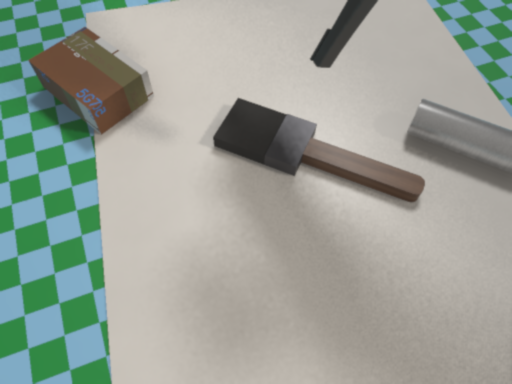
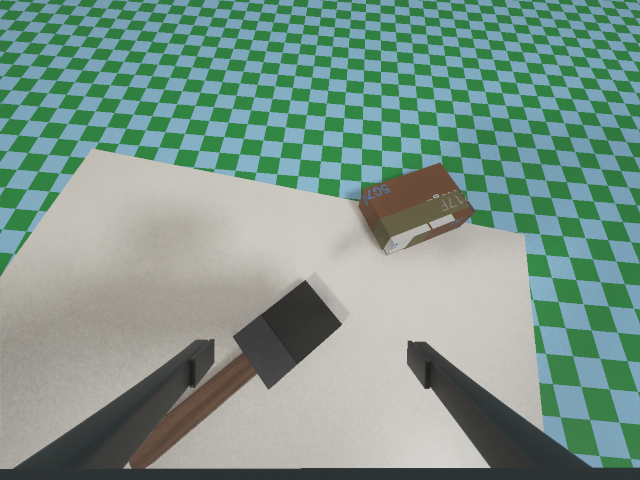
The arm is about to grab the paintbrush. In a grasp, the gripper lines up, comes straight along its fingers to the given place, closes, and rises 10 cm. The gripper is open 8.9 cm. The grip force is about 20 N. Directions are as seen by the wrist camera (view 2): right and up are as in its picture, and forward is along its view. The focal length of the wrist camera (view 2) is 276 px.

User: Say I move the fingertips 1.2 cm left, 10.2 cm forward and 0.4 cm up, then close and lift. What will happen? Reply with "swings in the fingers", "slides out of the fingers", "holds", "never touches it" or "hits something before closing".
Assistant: slides out of the fingers
